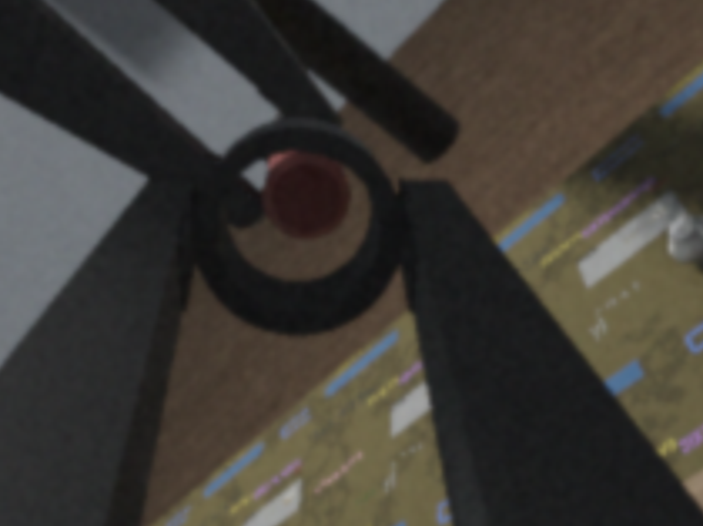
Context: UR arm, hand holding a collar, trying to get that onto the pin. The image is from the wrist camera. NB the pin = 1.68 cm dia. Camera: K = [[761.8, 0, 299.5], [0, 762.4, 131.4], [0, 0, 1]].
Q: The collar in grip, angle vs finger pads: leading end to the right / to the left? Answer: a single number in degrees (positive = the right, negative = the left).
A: 0.0
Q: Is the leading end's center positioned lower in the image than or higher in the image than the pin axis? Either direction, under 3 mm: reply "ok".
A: ok
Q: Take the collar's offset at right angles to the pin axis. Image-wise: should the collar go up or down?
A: Down
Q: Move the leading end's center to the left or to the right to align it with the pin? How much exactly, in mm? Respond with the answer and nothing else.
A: 1.5 mm right
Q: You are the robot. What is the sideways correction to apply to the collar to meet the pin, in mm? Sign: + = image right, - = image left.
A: +1.5 mm
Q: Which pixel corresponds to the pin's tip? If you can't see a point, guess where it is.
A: (306, 198)
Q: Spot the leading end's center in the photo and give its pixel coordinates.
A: (298, 210)
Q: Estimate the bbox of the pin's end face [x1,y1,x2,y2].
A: [271, 163, 341, 232]
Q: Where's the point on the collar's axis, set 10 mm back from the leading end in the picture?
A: (298, 225)
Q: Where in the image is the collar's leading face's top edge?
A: (298, 117)
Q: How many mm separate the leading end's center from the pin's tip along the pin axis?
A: Unclear when looking along the axis: about 11 to 26 mm. A side view would help.
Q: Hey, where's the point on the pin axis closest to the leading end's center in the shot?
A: (307, 223)
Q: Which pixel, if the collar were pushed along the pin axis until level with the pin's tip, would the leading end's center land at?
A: (298, 187)
